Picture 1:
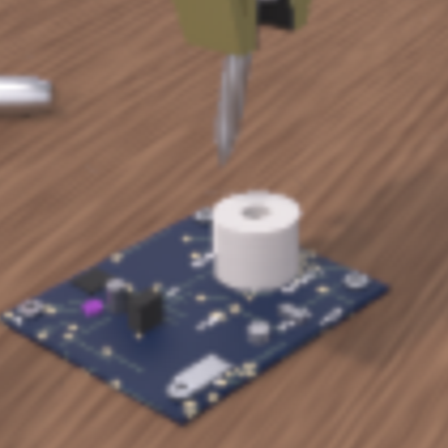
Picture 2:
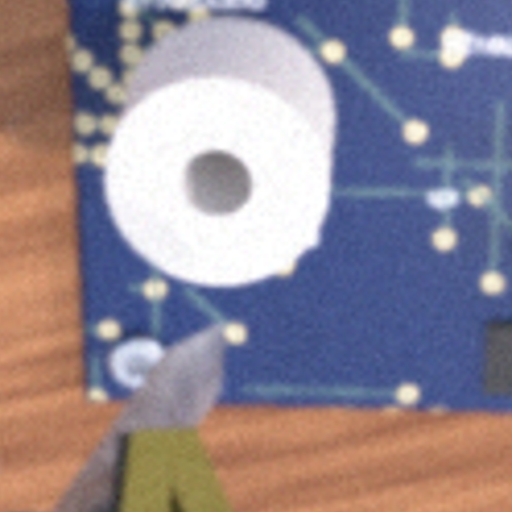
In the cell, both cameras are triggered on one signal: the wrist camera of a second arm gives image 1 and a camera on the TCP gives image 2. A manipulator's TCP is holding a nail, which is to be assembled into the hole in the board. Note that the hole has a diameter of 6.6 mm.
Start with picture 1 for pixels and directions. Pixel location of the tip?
(221, 167)
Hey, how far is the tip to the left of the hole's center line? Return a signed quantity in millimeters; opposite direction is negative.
7.3
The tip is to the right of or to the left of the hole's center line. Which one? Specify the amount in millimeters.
left, 7.3 mm
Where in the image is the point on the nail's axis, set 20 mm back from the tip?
(235, 79)
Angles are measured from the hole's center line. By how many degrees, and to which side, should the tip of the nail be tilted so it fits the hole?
9° to the right
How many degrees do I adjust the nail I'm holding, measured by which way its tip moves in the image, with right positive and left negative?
9°
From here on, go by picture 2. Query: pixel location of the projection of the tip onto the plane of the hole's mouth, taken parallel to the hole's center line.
(229, 281)
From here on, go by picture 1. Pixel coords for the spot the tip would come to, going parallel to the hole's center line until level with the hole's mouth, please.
(222, 201)
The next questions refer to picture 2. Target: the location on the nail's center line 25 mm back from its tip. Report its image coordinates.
(116, 483)
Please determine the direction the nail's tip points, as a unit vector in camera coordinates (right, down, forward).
[0.28, -0.46, 0.85]
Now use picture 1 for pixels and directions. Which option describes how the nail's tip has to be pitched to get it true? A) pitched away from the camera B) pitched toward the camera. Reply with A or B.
A
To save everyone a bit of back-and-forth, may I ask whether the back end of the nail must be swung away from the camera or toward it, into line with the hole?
Toward
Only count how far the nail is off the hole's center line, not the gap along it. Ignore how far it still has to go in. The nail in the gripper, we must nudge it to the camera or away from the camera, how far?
To the camera, 5.7 mm.
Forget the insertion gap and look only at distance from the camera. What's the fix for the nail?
Move it toward the camera.
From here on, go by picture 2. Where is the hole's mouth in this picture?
(216, 183)
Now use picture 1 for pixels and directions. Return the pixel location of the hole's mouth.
(256, 212)
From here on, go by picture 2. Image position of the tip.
(221, 327)
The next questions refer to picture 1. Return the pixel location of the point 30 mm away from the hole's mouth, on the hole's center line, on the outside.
(255, 85)
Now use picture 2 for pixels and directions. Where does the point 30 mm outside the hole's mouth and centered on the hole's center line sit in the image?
(182, 356)
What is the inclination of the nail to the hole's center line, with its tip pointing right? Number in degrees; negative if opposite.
13
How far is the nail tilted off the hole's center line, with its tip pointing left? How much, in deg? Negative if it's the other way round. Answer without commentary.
-13
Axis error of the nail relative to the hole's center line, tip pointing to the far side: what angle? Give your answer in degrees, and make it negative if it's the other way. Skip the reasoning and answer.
-3
